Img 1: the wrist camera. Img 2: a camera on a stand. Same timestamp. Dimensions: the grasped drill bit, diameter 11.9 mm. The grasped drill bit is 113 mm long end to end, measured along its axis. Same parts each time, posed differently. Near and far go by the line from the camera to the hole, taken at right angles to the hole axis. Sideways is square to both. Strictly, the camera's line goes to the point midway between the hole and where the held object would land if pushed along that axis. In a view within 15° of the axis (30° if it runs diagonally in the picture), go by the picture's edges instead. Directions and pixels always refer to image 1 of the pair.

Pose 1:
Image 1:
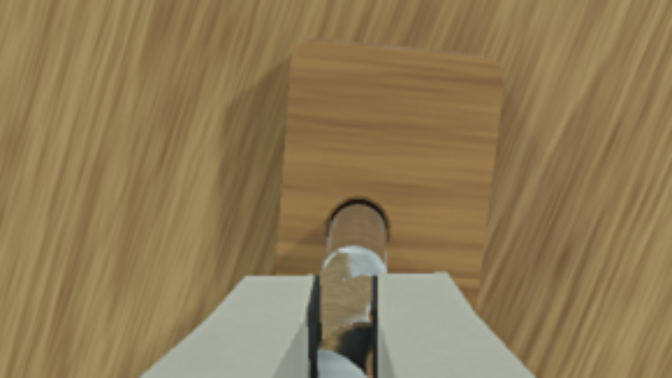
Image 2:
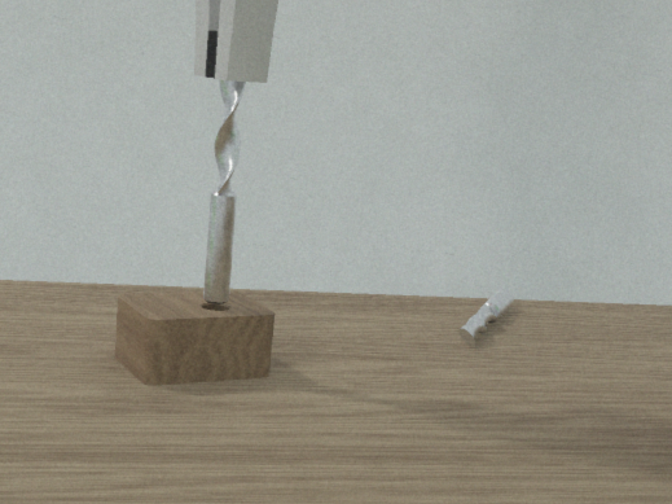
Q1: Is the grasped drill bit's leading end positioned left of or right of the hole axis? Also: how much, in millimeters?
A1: 0.0 mm
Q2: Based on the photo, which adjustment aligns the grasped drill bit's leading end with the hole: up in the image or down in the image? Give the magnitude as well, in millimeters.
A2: 0.0 mm
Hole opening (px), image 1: (358, 229)
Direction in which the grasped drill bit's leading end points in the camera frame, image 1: [0.01, -0.28, 0.96]

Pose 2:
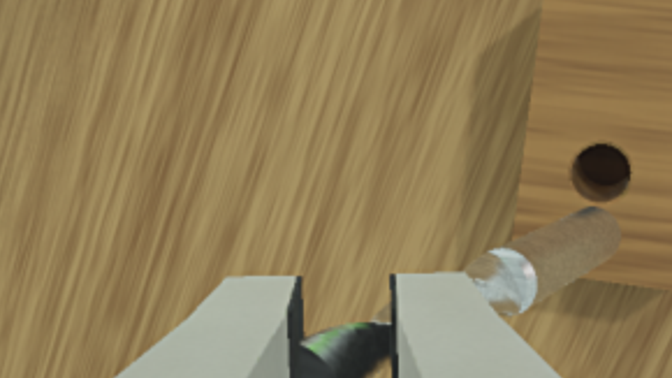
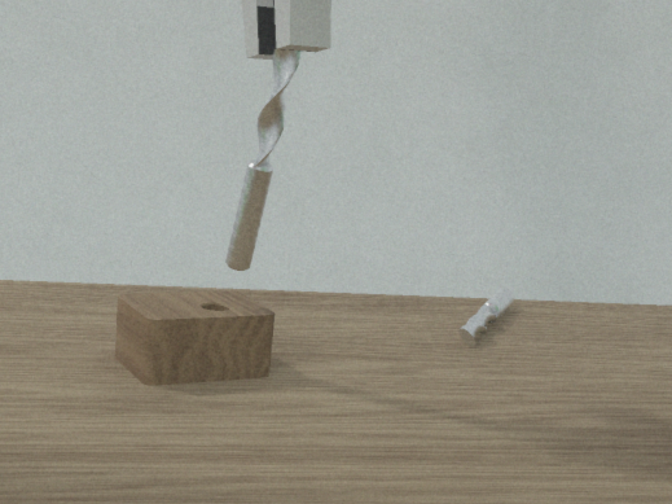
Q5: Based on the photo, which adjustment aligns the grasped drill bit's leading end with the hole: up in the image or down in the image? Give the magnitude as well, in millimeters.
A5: Up, 10.0 mm
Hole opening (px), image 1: (600, 174)
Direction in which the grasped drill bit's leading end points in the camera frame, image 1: [0.47, -0.26, 0.84]

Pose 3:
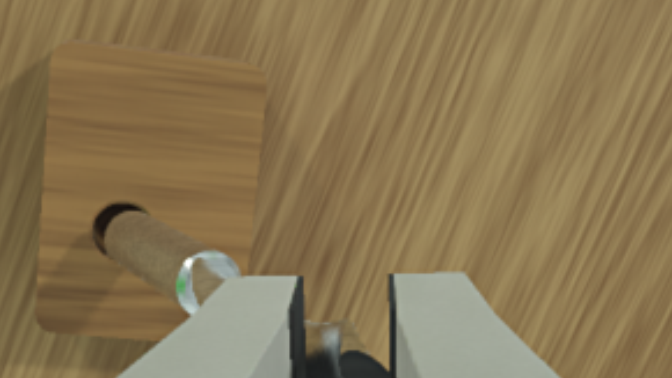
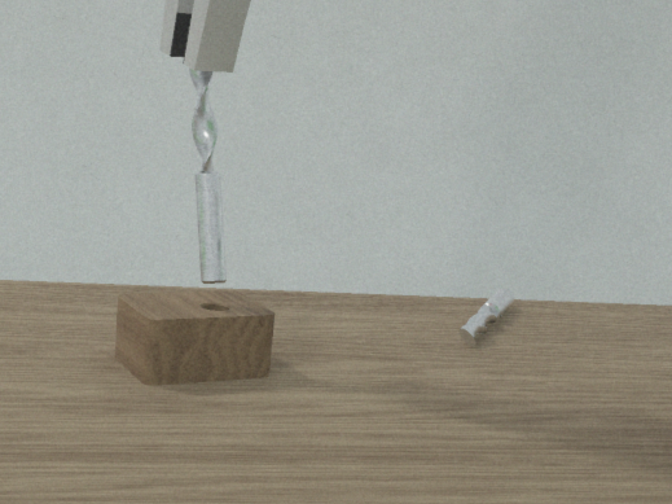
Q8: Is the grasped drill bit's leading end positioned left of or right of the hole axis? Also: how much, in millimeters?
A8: Right, 1.7 mm
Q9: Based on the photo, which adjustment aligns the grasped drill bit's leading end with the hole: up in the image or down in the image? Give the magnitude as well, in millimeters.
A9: Down, 0.6 mm
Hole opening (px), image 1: (122, 232)
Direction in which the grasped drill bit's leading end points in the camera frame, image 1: [-0.44, -0.25, 0.86]

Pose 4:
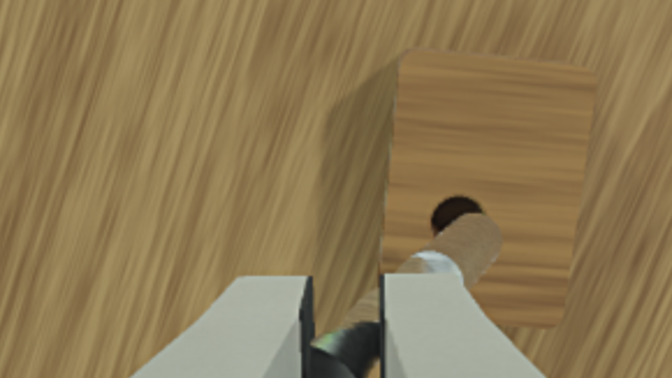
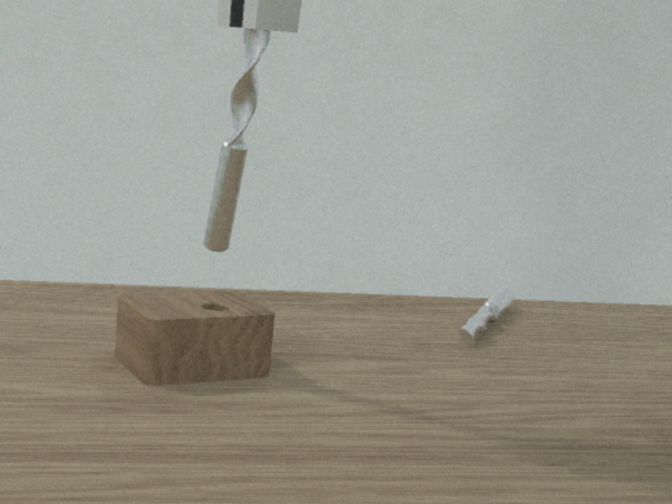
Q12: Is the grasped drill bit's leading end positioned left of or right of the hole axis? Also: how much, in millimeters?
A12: Right, 1.9 mm
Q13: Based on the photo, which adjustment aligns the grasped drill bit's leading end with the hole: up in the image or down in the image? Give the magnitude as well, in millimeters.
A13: Down, 1.2 mm
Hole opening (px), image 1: (458, 223)
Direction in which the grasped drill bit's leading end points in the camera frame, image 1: [0.25, -0.26, 0.93]

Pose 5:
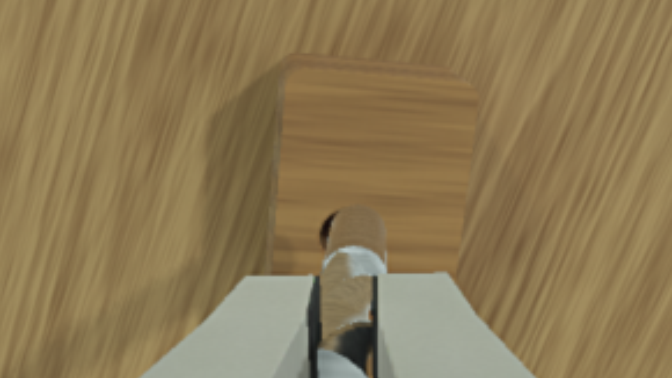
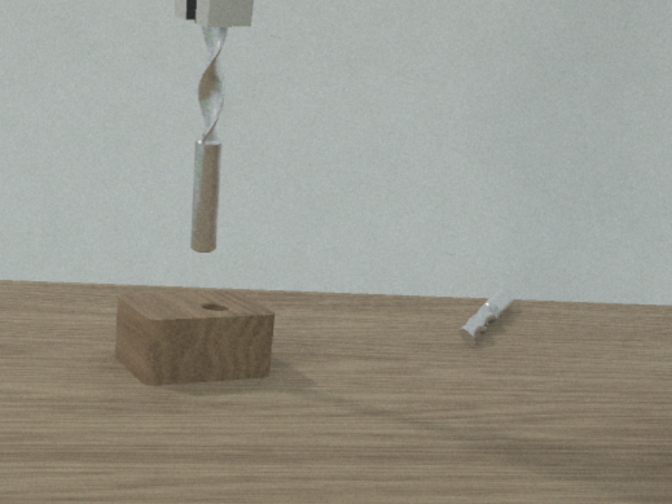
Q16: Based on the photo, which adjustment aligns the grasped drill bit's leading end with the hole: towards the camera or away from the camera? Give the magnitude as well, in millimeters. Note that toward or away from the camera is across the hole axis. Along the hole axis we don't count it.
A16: Away, 8.2 mm
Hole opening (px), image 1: (346, 236)
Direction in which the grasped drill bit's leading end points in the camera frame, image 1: [0.01, -0.28, 0.96]
